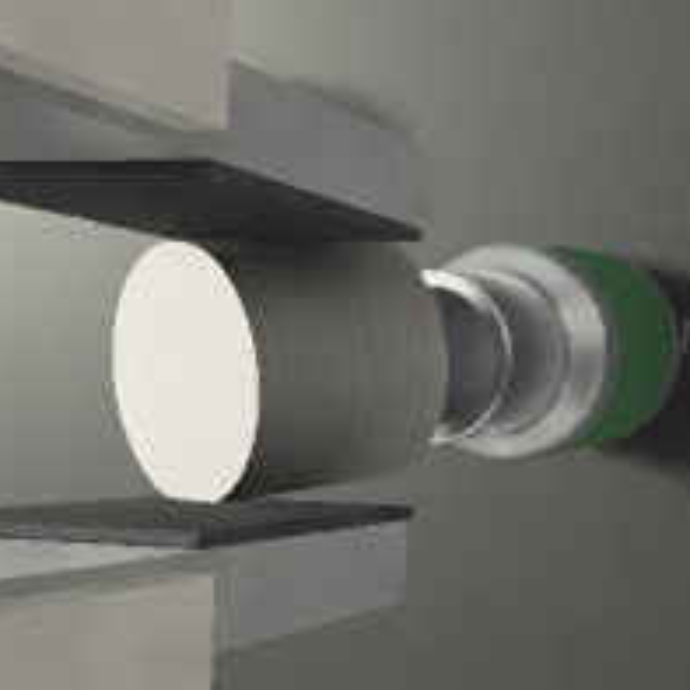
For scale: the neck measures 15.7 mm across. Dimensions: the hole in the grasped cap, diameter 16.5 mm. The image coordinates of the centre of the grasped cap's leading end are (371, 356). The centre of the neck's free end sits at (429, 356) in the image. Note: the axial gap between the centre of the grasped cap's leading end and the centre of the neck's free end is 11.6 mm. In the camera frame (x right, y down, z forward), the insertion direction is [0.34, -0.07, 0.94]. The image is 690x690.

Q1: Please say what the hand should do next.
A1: Swing the grasped cap's rear end 2° toward the top of the picture and 26° nearer to the camera, pivoting on its leading end. Then push it straight on.
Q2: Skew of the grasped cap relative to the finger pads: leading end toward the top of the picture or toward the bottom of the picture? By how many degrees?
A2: 7° up
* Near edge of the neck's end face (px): (509, 352)
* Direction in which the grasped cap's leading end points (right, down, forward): [0.71, -0.11, 0.69]
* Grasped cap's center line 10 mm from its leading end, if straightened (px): (313, 359)
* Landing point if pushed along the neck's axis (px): (429, 353)
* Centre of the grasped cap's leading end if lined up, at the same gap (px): (371, 359)
